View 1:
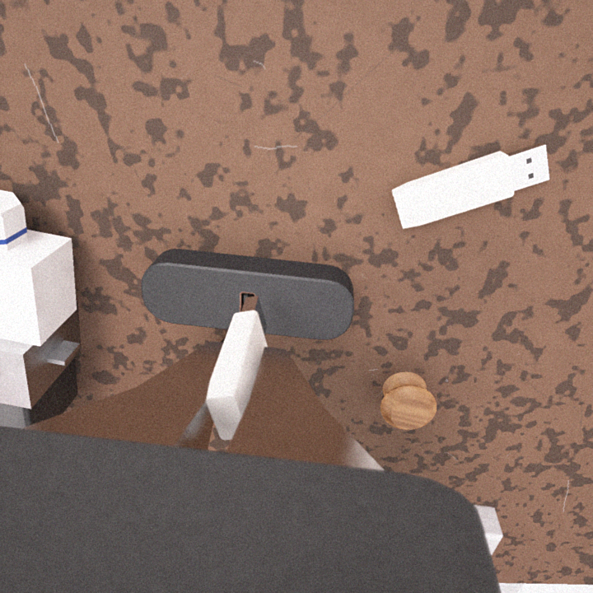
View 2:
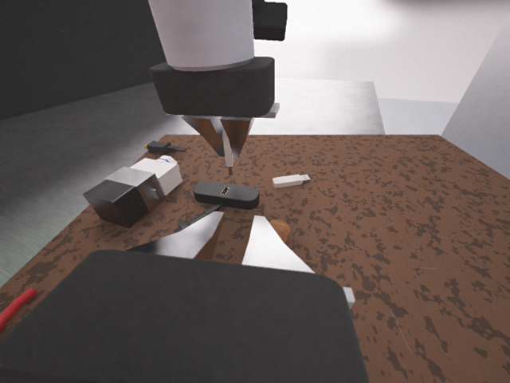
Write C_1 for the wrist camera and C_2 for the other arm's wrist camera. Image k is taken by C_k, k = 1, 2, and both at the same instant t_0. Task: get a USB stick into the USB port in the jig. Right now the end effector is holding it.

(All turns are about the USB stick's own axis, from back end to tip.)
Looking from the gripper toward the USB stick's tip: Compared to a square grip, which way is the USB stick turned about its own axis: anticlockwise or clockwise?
anticlockwise

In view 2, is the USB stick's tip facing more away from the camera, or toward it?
away
